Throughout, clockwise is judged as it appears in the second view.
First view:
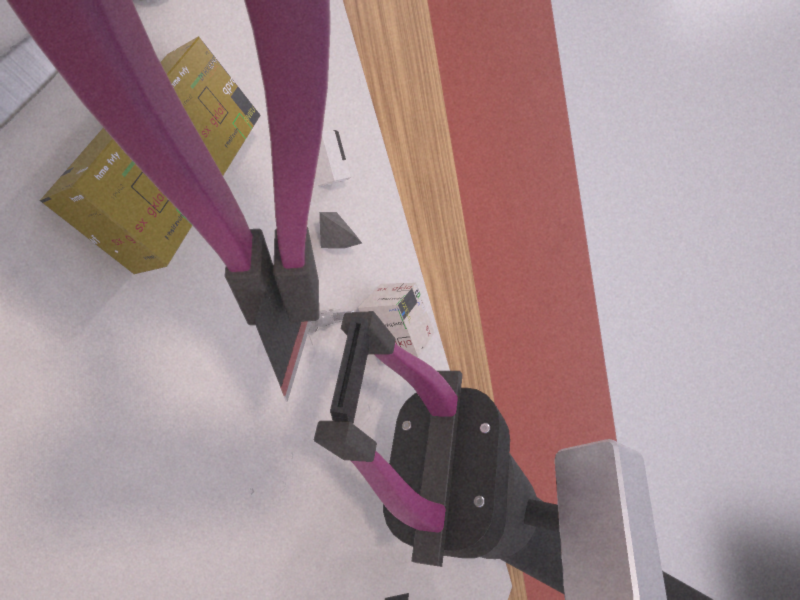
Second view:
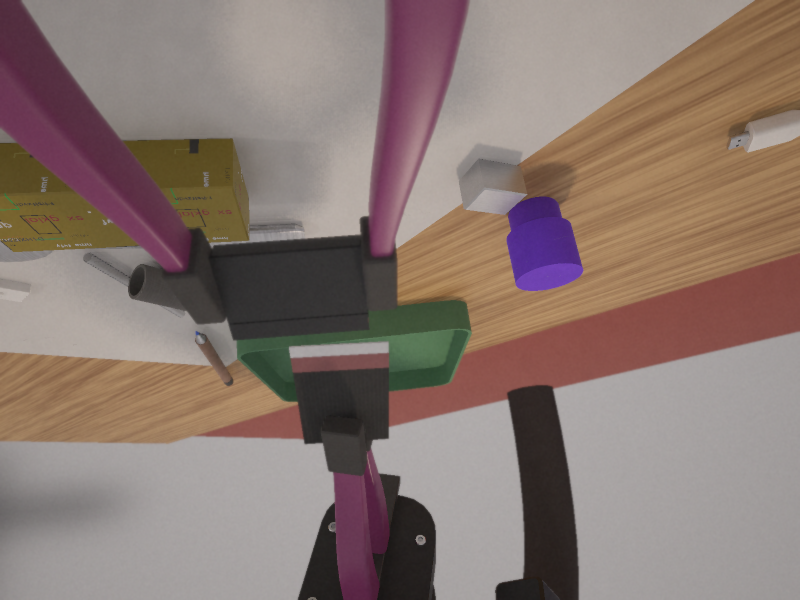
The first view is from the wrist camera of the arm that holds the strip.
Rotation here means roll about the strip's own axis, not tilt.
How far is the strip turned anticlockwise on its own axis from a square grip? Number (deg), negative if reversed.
15
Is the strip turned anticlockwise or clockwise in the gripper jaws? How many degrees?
anticlockwise, 15 deg
